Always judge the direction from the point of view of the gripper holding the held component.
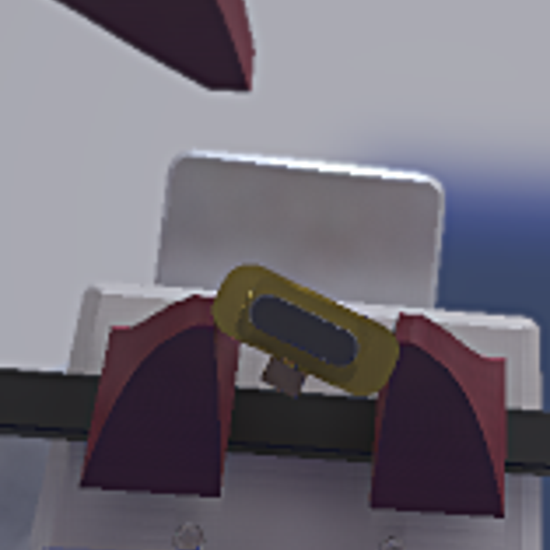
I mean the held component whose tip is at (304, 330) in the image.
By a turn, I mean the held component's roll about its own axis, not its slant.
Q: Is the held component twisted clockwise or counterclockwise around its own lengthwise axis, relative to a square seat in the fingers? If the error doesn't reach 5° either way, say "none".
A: counterclockwise
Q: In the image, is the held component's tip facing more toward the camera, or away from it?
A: toward
